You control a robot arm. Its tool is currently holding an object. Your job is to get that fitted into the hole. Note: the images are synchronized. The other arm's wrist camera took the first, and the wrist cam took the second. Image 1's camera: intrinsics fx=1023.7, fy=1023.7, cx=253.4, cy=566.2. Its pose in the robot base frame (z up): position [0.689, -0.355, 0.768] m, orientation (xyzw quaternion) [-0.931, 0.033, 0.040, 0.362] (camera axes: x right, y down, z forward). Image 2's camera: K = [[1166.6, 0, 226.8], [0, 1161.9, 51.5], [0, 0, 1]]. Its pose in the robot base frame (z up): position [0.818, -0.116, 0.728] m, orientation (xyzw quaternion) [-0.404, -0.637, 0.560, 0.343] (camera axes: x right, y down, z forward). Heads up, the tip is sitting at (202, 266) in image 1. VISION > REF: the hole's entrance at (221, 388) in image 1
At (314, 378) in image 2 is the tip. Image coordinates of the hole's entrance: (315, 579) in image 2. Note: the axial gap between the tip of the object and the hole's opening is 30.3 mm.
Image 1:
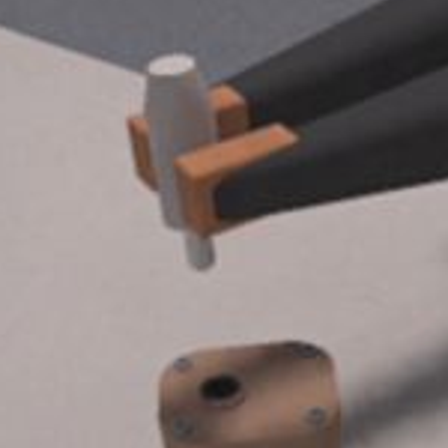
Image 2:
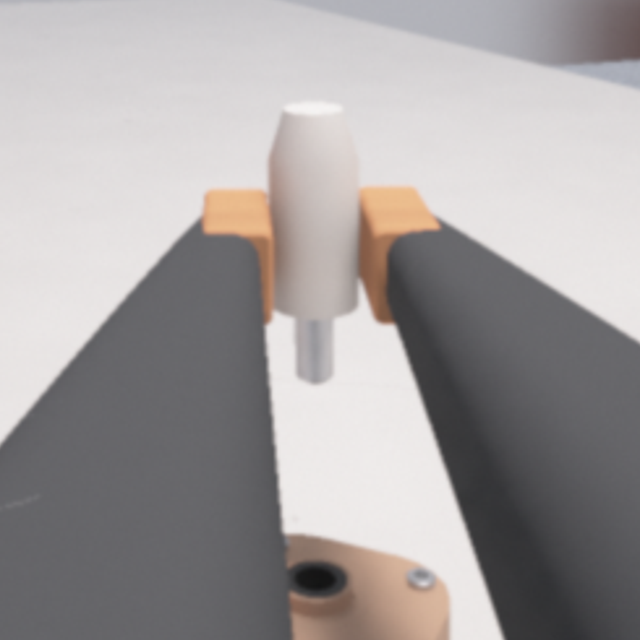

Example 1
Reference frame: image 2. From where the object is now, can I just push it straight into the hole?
Yes. It's lined up and straight, so slide it straight in.
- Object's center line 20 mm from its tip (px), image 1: (187, 169)
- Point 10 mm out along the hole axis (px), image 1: (215, 351)
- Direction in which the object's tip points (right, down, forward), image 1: [0.10, 0.67, 0.73]
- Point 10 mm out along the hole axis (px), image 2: (314, 514)
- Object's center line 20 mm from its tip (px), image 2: (313, 241)
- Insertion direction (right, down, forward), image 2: [0.02, 0.99, 0.14]
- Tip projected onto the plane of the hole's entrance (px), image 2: (315, 579)
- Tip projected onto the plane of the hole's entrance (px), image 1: (221, 388)
